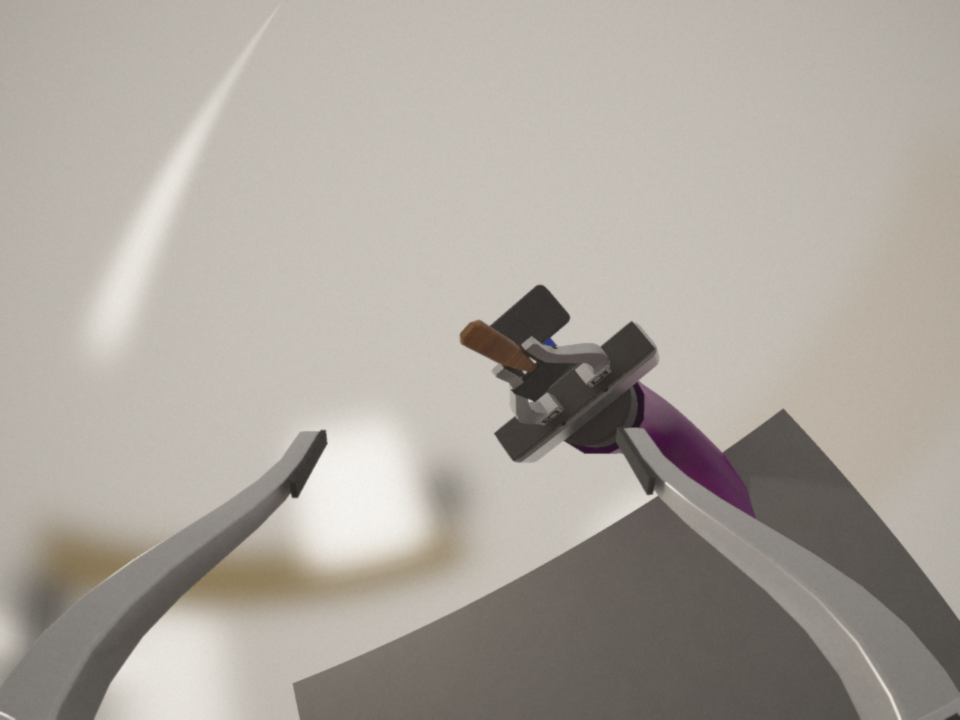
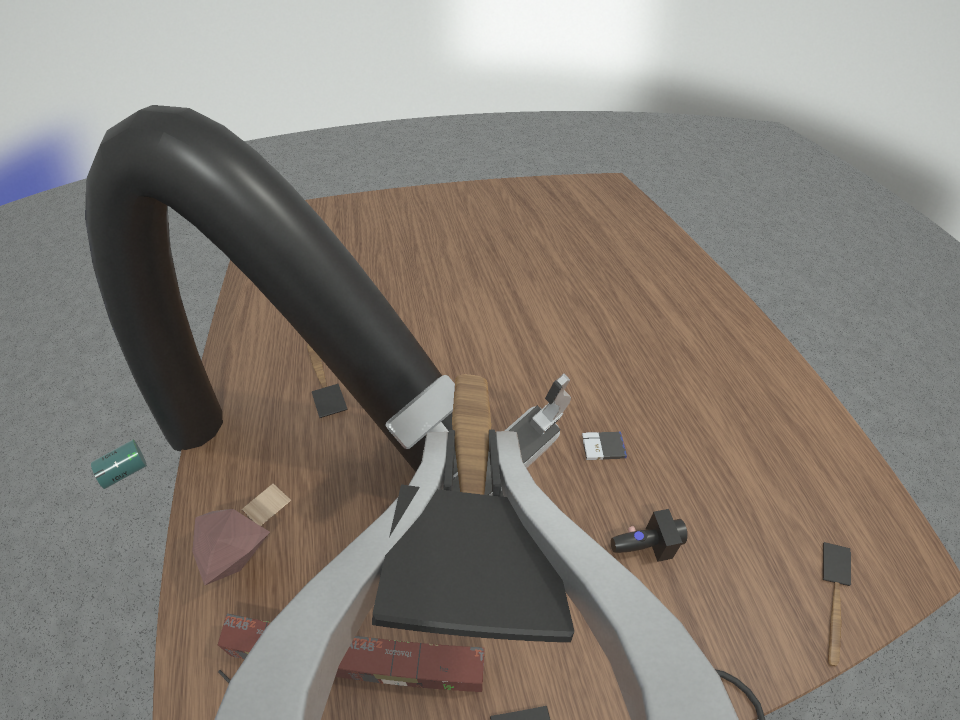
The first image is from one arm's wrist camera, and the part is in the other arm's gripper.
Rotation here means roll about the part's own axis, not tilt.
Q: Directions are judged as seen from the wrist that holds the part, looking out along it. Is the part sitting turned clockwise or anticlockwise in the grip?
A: clockwise
